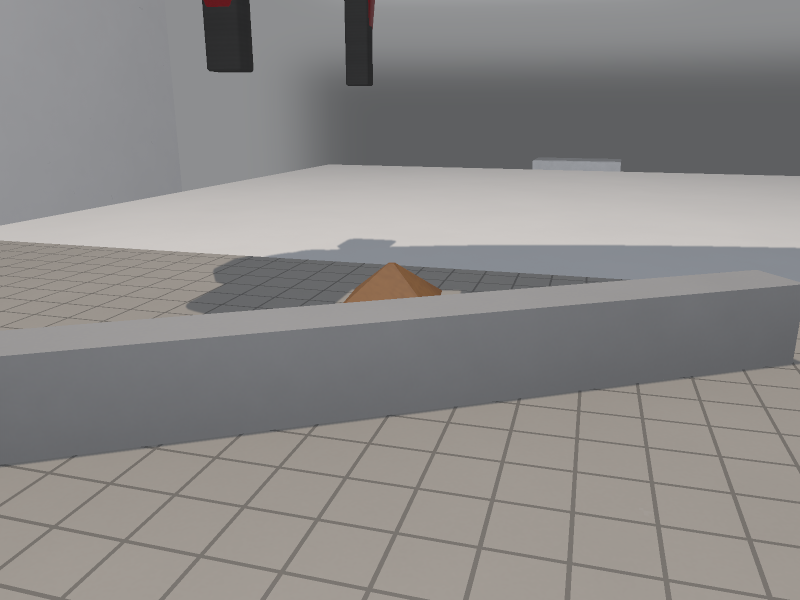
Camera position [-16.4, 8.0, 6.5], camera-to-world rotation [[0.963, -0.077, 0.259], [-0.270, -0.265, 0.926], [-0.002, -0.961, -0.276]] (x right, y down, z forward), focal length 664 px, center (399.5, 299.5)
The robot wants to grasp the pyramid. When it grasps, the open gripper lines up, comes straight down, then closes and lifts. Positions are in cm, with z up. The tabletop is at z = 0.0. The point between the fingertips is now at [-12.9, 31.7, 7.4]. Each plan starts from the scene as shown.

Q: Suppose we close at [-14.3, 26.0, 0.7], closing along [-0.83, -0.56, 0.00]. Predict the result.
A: A finger hits the solid steel bar on the way in.

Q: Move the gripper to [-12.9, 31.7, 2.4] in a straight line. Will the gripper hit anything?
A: No.

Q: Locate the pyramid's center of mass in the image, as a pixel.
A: [391, 290]

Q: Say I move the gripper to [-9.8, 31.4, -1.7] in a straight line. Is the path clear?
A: No.

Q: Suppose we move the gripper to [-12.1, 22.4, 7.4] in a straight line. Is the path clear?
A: Yes
